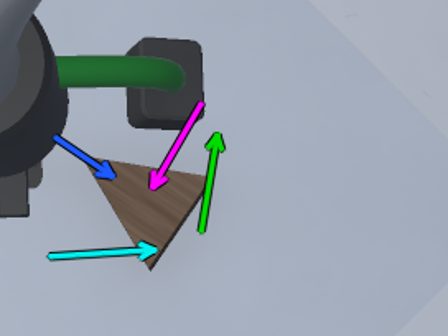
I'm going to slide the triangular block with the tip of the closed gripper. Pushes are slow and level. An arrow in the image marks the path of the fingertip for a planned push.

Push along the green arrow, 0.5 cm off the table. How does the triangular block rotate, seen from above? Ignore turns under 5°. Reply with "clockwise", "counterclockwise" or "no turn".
counterclockwise
